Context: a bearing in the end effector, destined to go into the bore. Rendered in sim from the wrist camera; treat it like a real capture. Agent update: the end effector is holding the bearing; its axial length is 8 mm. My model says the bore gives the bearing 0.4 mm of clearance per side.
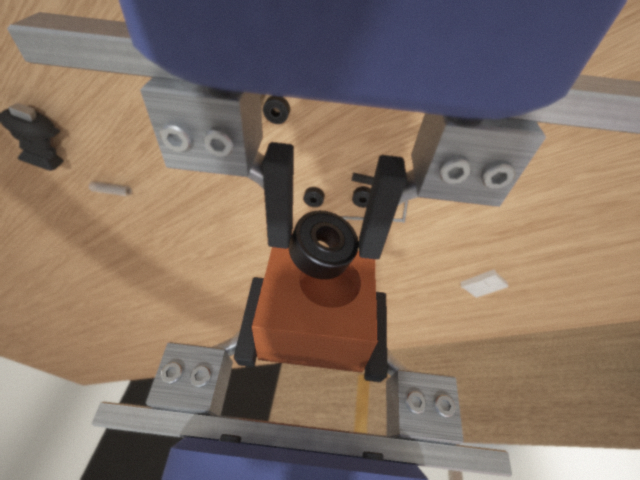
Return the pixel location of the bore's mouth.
[330, 280]
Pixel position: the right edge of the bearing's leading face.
[349, 259]
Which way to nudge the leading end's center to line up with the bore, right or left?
right
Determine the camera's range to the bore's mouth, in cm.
10.4 cm
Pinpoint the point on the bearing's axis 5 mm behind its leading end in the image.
[324, 241]
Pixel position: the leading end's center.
[319, 250]
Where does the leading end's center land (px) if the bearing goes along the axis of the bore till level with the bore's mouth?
[317, 272]
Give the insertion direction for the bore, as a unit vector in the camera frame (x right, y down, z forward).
[-0.07, 0.66, 0.75]
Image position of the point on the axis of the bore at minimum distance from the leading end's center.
[333, 258]
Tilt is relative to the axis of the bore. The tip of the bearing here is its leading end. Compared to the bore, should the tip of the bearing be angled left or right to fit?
Right.
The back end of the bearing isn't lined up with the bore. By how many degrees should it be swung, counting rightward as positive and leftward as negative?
-14°
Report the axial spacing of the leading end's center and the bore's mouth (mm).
11.0 mm
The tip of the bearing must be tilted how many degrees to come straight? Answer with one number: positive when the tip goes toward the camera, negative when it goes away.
+4°
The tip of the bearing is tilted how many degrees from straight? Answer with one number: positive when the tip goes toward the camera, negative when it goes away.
-4°
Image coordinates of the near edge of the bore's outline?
[326, 307]
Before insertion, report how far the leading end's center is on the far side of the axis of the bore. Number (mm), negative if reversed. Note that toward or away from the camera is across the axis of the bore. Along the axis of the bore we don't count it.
2.1
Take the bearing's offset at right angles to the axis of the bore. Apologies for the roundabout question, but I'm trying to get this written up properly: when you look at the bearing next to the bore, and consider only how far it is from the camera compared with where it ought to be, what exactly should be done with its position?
Move it closer to the camera
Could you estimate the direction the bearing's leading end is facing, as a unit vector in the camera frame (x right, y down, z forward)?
[-0.30, 0.55, 0.78]
